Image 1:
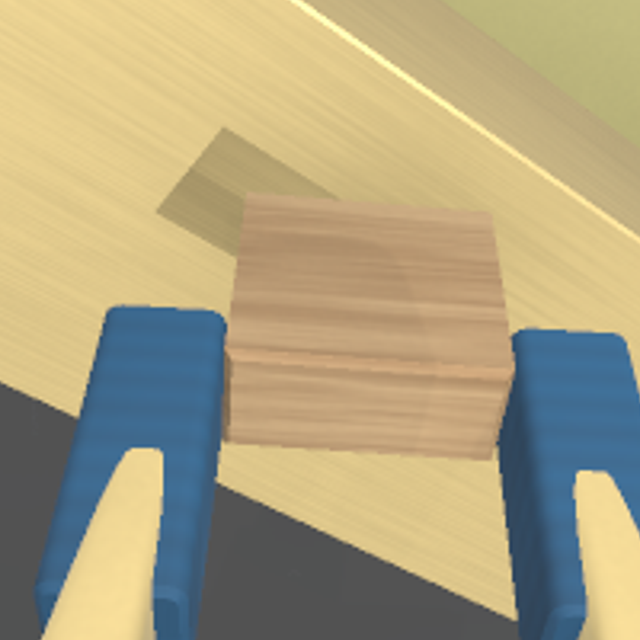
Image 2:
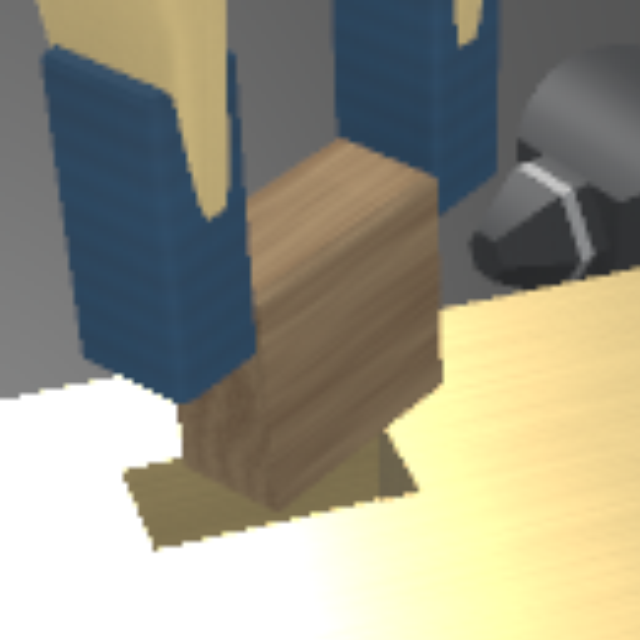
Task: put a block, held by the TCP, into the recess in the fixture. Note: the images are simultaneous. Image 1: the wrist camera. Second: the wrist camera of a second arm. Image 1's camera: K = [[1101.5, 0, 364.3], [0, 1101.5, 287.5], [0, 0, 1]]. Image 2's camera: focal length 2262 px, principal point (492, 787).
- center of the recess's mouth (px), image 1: (293, 233)
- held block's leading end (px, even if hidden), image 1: (364, 244)
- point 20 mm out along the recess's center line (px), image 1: (284, 395)
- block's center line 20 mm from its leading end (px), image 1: (364, 408)
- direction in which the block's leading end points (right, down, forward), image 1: [0.00, -0.64, 0.77]
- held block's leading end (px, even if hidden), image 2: (316, 430)
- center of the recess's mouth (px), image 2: (269, 481)
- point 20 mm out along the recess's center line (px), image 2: (253, 268)
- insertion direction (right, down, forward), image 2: [-0.01, 0.69, 0.72]
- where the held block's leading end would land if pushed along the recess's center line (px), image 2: (316, 442)
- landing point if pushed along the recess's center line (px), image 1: (364, 235)
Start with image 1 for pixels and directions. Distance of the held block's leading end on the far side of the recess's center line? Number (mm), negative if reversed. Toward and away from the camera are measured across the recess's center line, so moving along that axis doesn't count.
0
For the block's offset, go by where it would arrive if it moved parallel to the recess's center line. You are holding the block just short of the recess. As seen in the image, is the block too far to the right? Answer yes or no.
Yes
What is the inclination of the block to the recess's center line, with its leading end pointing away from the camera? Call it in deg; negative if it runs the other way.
0
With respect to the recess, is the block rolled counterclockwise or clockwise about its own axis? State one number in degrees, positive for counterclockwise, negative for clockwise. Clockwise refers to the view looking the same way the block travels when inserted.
32
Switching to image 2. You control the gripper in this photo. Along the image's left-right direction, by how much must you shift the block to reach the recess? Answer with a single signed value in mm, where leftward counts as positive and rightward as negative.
+4 mm
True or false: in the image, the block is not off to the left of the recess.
True
